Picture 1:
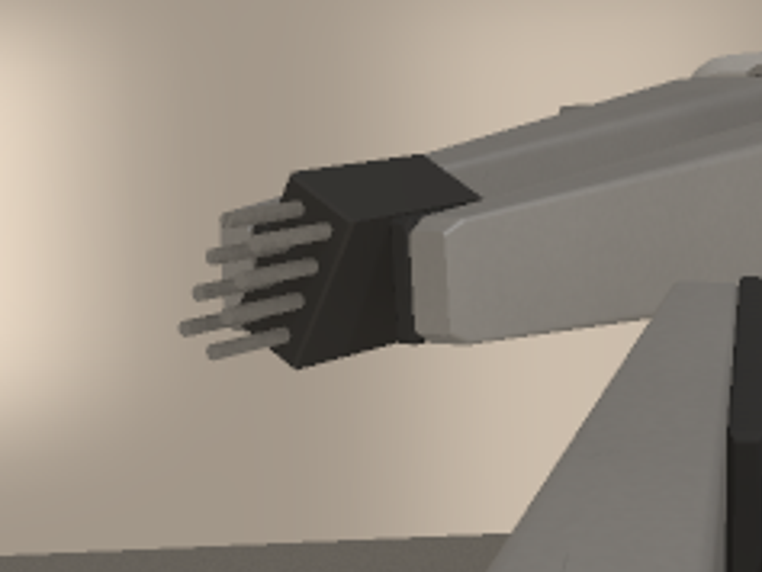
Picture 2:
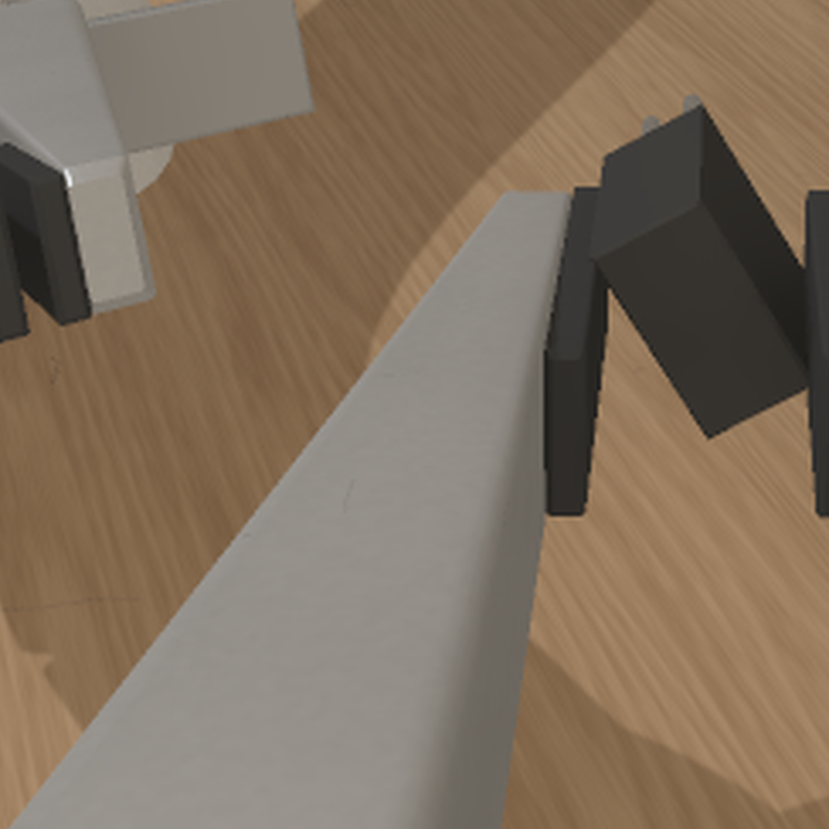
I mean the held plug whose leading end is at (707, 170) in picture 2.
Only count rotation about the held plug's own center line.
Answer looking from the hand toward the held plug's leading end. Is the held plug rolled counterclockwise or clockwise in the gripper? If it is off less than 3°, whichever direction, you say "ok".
counterclockwise

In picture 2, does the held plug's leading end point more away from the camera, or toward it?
away
